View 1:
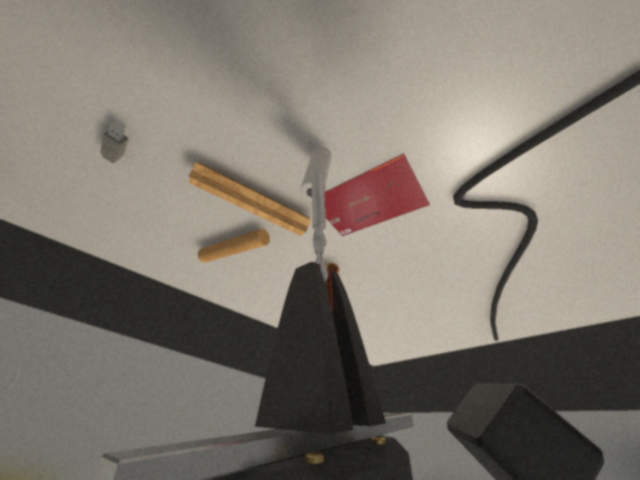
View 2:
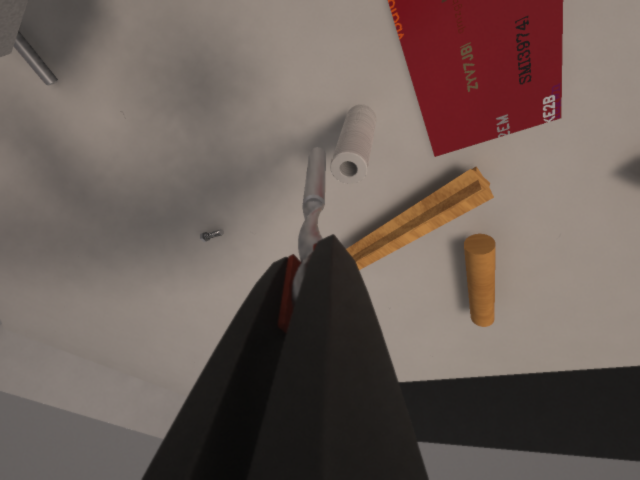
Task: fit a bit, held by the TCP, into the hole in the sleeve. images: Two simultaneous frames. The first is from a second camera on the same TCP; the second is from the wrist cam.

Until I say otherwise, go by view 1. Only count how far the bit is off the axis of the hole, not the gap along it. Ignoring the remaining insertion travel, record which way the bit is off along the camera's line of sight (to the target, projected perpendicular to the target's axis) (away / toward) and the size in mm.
Toward, 14 mm
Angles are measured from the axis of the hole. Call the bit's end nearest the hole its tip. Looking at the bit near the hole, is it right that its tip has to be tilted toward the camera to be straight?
No
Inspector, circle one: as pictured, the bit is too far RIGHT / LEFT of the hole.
Right
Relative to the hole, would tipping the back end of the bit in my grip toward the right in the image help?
No
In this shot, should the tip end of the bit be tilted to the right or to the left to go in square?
It should be tilted to the right.
